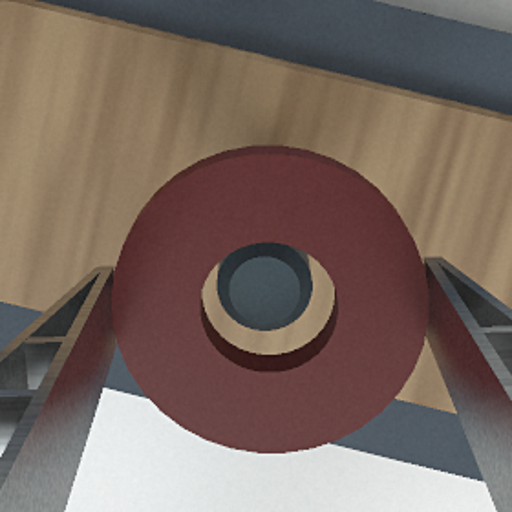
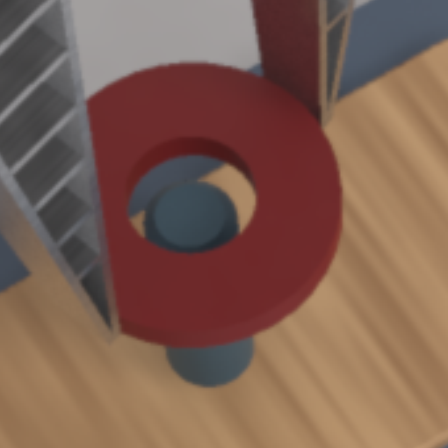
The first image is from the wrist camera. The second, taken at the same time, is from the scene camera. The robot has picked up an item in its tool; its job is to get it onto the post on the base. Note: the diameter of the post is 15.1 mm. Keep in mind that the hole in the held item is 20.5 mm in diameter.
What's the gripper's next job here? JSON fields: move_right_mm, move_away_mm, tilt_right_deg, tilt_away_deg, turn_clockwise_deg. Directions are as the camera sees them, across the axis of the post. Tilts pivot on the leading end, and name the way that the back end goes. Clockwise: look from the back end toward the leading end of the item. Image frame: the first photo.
{"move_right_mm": -0.5, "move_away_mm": -0.3, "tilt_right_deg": 0, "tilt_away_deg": 0, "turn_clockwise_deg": 0}
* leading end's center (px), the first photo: [268, 292]
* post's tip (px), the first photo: [264, 290]
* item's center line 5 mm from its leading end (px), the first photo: [268, 305]
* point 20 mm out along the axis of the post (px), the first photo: [266, 346]
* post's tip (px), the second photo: [189, 215]
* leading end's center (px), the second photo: [193, 213]
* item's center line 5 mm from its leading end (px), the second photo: [190, 198]
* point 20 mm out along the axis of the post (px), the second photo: [179, 151]
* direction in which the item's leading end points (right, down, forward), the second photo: [-0.04, 0.33, 0.94]
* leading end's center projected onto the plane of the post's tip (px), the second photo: [193, 214]
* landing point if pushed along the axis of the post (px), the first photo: [268, 292]
